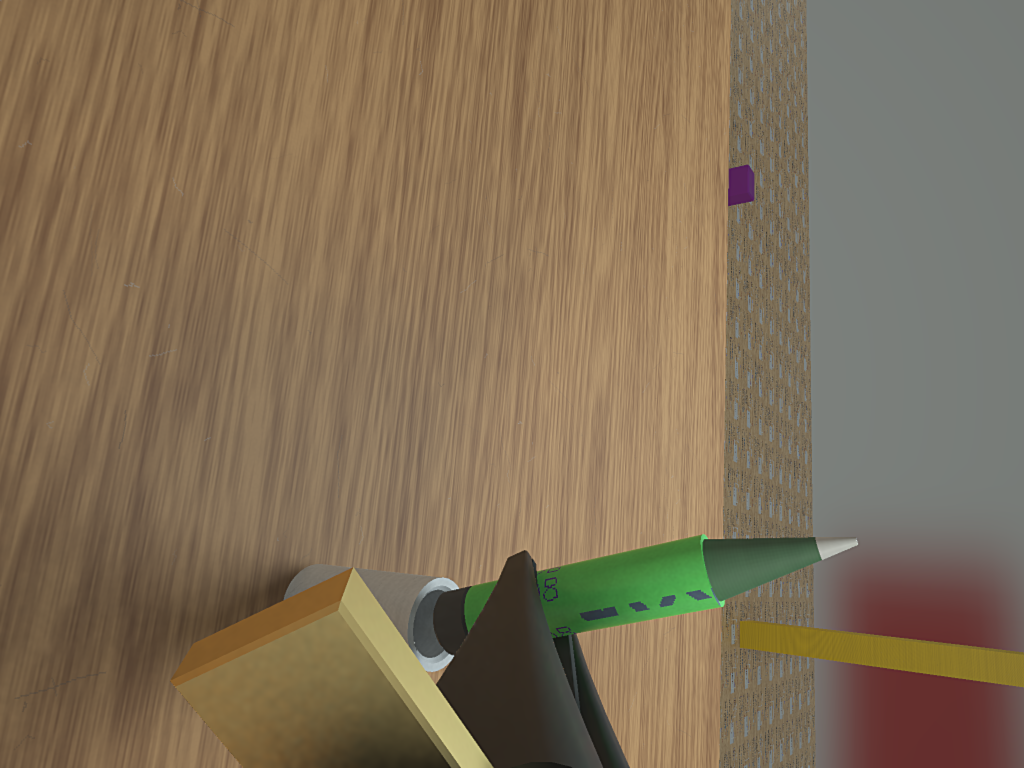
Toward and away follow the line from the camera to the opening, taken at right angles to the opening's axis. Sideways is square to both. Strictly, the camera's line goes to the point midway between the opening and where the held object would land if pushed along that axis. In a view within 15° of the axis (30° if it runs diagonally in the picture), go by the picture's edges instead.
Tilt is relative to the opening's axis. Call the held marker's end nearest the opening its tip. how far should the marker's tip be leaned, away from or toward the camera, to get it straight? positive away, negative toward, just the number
+5°
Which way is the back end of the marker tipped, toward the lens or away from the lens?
Away from the lens
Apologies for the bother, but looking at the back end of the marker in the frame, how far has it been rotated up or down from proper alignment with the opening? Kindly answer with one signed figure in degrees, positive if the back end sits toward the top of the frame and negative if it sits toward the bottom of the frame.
+16°
